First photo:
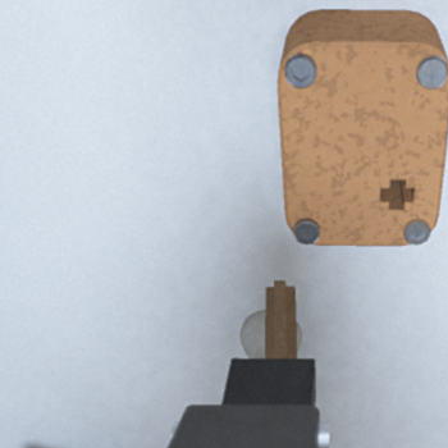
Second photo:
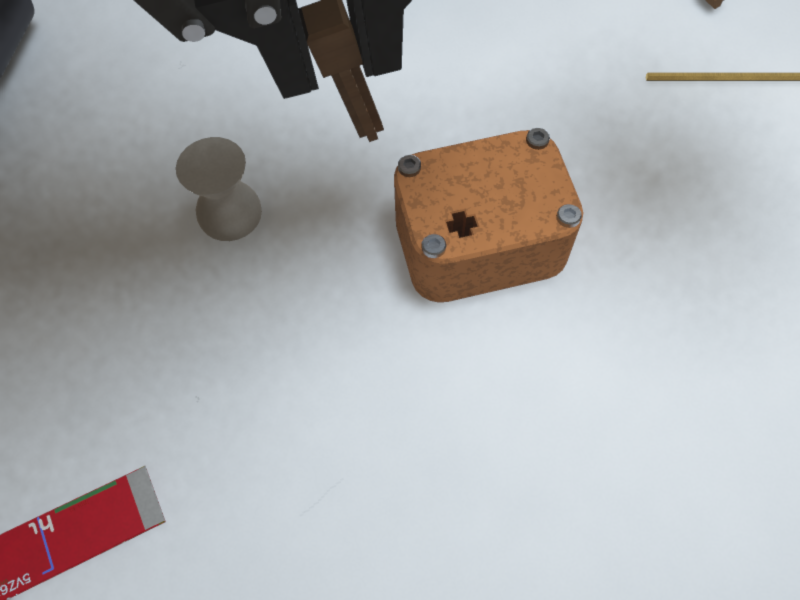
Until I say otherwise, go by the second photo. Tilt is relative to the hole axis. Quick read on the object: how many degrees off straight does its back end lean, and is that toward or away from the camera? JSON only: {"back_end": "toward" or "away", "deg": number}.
{"back_end": "toward", "deg": 7}

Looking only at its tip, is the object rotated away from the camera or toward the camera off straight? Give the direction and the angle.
Away from the camera, 7°

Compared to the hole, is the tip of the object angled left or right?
Right.

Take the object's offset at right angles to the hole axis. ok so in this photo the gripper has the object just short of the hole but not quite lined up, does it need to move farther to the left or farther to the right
farther to the right

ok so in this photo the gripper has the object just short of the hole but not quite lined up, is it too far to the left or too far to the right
too far to the left

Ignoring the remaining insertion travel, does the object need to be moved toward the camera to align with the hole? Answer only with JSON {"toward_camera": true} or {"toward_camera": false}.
{"toward_camera": true}

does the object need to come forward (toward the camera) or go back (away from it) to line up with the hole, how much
forward, 23.0 mm

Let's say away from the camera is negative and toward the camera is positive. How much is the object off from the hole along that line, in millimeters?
-23.0 mm
